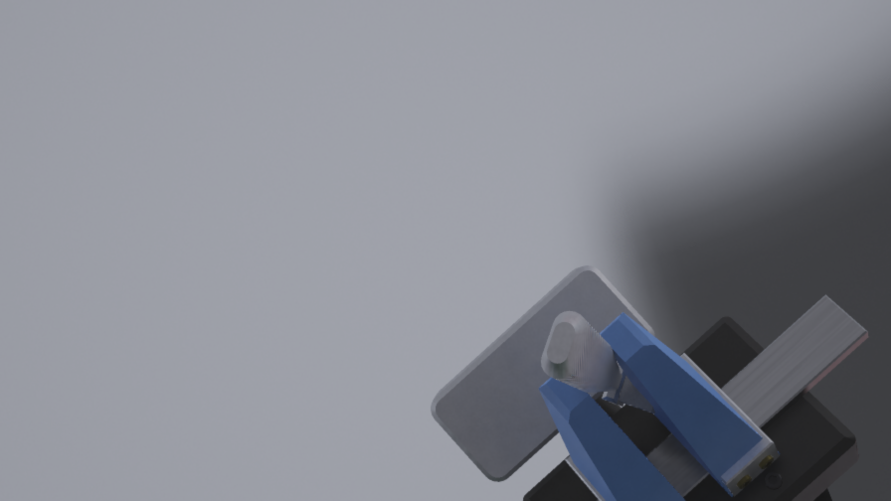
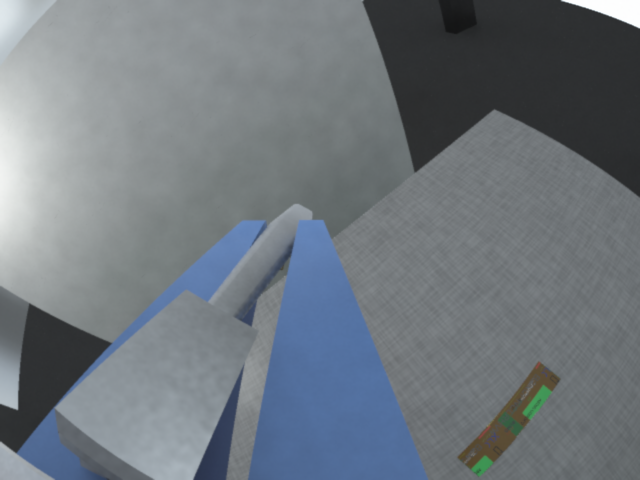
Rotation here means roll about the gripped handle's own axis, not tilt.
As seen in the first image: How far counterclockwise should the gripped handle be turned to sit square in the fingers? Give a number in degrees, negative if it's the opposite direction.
-29
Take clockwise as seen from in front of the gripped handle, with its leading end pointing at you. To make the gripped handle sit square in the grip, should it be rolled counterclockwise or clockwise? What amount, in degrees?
29 degrees clockwise
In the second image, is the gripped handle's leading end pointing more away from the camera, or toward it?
Away
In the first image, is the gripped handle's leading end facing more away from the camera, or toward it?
Toward
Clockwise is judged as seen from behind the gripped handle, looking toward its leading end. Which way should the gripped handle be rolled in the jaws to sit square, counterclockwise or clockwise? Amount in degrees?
29 degrees counterclockwise
